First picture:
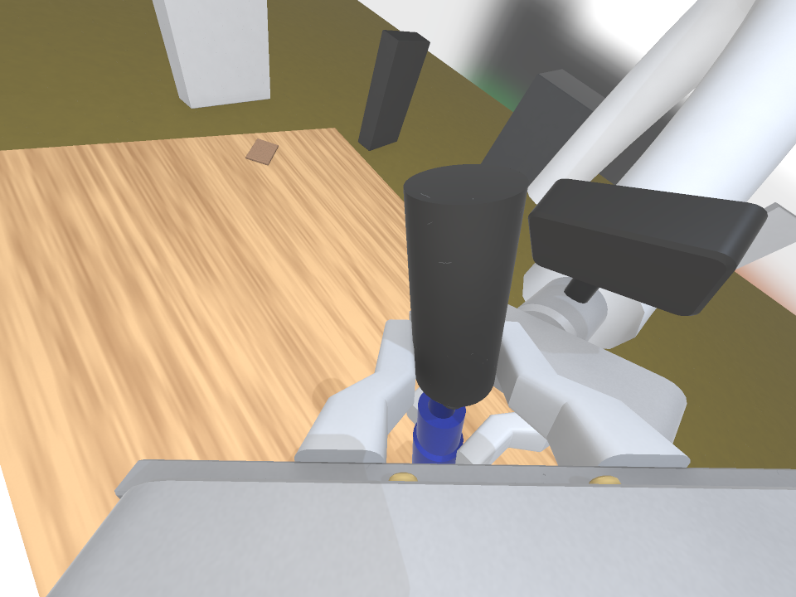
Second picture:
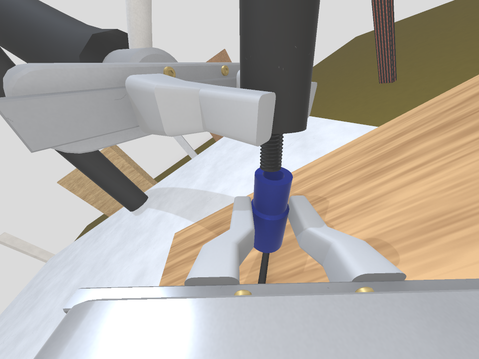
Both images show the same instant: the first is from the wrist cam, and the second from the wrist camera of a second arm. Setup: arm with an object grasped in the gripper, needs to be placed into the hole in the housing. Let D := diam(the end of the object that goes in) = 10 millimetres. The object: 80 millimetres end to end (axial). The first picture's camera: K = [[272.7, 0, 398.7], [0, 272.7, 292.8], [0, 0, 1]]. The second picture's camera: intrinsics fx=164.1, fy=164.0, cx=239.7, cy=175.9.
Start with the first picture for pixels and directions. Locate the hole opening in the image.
(441, 406)
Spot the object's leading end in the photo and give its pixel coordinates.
(452, 397)
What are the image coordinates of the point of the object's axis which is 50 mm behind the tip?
(457, 297)
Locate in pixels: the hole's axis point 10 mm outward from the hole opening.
(443, 389)
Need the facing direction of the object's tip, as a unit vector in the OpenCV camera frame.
[0.10, 0.77, 0.63]
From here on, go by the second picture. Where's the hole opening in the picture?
(273, 174)
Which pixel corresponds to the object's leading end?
(270, 168)
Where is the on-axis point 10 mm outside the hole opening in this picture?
(275, 156)
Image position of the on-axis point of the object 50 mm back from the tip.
(276, 29)
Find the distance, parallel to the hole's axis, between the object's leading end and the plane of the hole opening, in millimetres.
5.3 mm
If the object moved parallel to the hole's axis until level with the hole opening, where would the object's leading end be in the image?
(269, 177)
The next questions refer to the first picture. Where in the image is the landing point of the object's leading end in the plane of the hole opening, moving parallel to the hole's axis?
(451, 406)
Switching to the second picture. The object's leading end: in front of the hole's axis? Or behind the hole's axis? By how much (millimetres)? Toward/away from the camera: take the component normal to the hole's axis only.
in front, 3.2 mm
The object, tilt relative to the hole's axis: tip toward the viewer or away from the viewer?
toward
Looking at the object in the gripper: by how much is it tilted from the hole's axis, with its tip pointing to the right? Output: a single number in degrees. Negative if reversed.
3.4
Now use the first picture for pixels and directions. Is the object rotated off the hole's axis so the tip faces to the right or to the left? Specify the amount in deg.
right, 3.3 degrees
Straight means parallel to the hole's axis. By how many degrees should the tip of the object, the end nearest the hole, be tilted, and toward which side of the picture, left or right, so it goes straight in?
3.3° to the left
